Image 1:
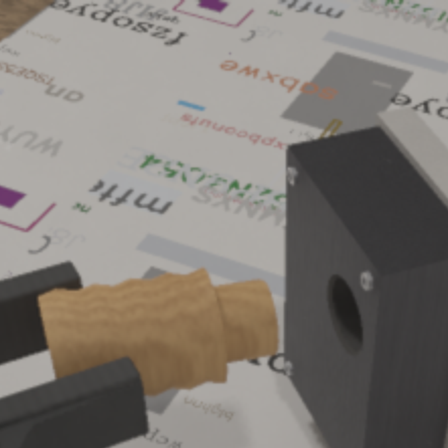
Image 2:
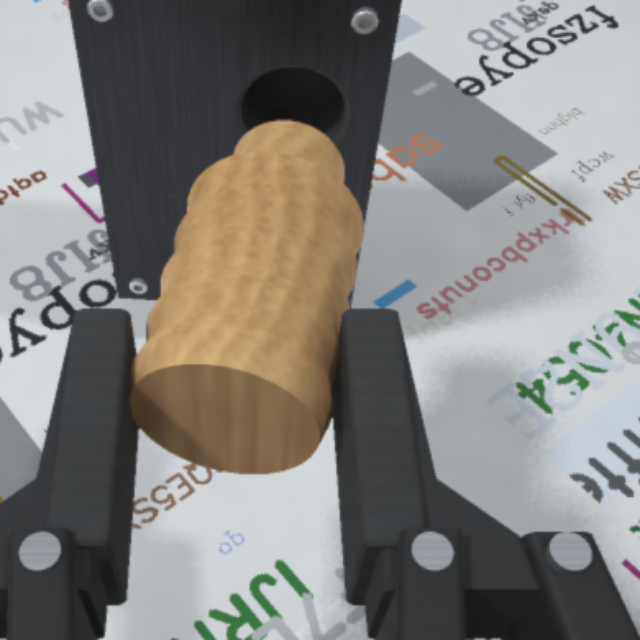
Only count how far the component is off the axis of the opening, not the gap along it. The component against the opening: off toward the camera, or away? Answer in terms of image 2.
toward the camera

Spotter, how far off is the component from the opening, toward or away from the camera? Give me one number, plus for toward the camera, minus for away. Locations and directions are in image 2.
+6.3 mm

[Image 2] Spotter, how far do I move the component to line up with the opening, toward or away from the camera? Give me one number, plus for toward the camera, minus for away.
-6.3 mm

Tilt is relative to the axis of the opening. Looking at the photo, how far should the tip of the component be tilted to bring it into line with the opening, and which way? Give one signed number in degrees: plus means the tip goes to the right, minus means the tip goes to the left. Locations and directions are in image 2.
-7°
